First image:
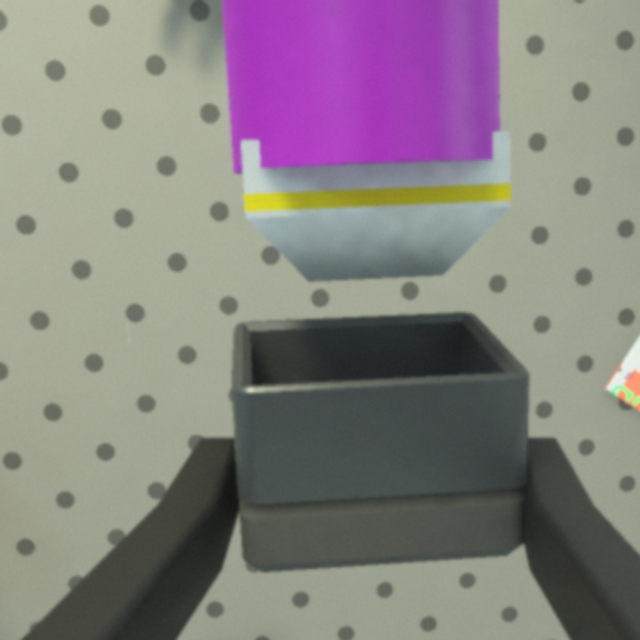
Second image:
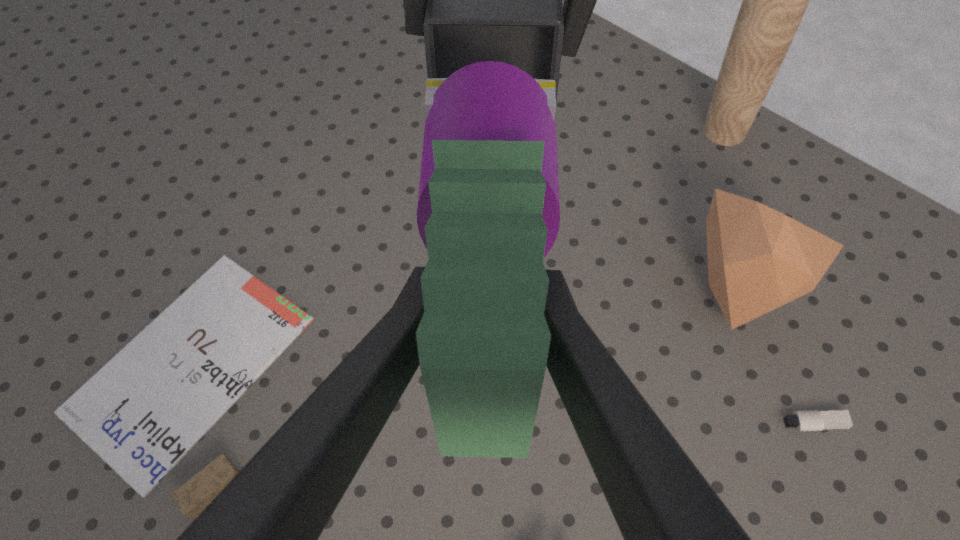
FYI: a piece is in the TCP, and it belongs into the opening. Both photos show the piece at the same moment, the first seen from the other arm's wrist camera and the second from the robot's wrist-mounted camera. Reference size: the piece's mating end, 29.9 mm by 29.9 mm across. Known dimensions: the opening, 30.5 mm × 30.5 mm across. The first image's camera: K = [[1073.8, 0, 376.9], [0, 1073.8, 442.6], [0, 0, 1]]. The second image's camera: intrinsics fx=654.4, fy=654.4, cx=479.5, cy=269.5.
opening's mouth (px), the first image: (368, 345)
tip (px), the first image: (369, 274)
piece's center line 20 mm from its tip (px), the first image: (362, 110)
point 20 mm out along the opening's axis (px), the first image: (365, 188)
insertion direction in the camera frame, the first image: [0.02, 0.94, 0.33]
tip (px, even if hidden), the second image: (491, 101)
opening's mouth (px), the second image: (493, 79)
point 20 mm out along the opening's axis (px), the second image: (491, 129)
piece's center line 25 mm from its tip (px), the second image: (489, 177)
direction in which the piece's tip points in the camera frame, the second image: [0.03, -0.86, 0.51]
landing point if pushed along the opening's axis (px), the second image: (491, 78)
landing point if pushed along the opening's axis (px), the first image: (370, 345)
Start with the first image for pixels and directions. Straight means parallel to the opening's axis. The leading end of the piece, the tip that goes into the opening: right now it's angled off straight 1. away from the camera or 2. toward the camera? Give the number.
2
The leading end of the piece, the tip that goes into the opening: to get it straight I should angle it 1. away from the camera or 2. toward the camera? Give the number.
1
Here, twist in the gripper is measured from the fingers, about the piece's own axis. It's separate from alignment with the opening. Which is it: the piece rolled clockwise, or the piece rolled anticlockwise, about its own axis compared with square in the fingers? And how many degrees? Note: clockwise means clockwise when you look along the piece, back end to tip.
0°
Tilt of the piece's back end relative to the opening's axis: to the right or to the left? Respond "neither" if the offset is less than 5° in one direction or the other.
neither
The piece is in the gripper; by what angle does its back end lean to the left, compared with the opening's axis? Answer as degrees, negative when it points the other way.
1
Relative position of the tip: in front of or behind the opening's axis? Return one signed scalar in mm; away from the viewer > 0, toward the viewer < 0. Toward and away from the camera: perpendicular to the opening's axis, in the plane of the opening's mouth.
-0.1
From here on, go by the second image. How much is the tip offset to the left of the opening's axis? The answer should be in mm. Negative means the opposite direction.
0.3
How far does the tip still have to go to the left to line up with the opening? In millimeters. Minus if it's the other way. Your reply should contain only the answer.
-0.3
